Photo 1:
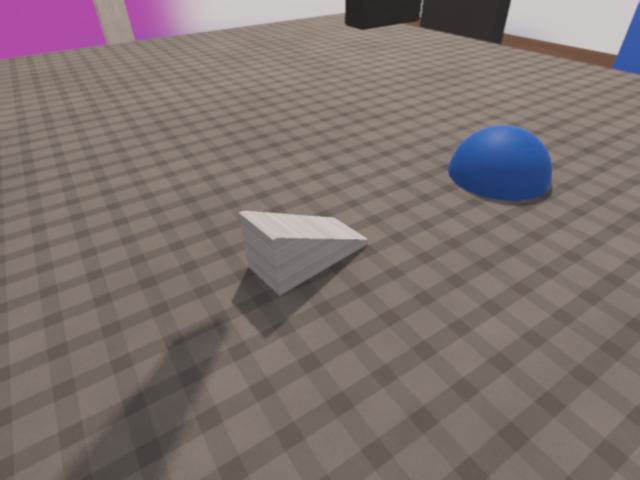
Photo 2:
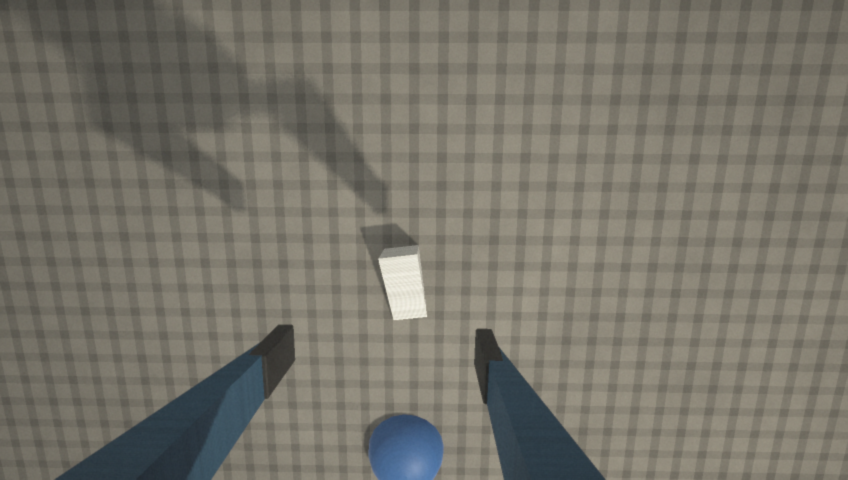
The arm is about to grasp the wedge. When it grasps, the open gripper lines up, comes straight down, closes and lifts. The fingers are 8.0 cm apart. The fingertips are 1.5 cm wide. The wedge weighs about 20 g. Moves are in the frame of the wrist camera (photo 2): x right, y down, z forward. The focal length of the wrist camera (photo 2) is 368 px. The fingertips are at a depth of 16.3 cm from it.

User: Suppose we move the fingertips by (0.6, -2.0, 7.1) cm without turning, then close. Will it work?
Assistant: No
